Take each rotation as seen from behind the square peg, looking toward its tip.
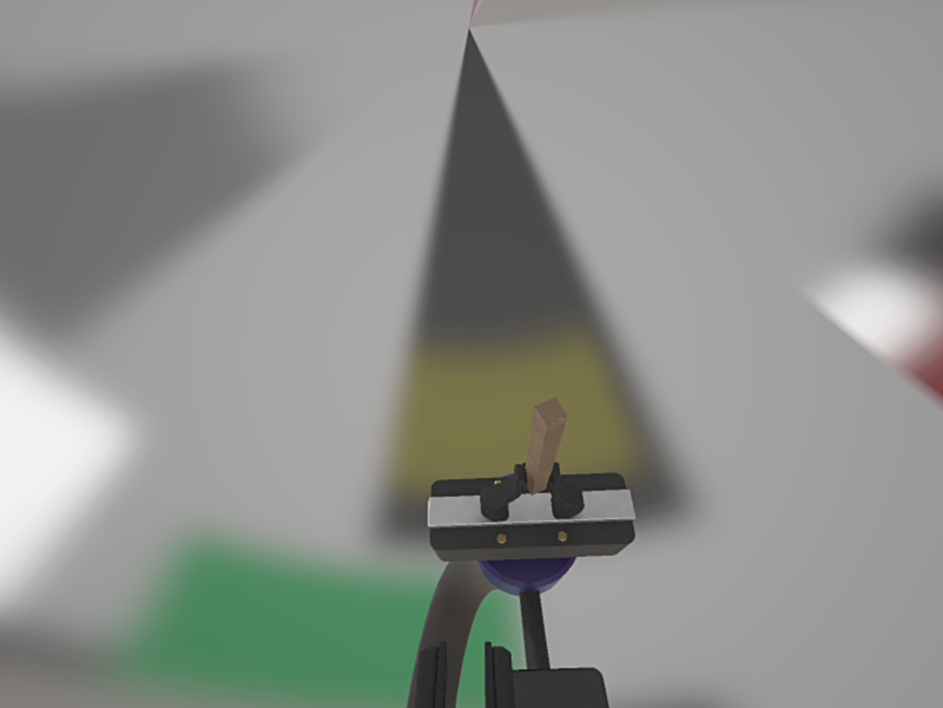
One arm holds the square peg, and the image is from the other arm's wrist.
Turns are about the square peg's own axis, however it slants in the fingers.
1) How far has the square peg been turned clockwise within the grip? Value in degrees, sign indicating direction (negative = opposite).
+25
